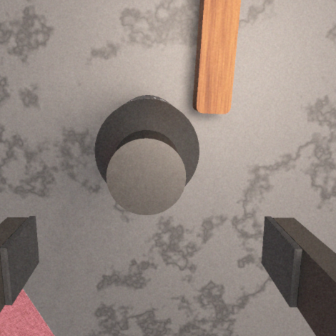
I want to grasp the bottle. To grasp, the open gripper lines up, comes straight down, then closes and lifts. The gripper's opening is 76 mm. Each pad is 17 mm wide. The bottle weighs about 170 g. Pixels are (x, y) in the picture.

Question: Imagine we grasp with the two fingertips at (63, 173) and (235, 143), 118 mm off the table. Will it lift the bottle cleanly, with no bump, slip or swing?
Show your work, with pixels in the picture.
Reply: Way in: clear.
The fingers overlap it by 27 mm from their tips.
Width at the pads: 30 mm
Once gripped, the pads press on it about 30° from head-on.
Weight: about 170 g
Center of mass: (147, 139), 1 mm horizontally from the middle of where it's gripped
The pads can hold that.
Answer: Yes.
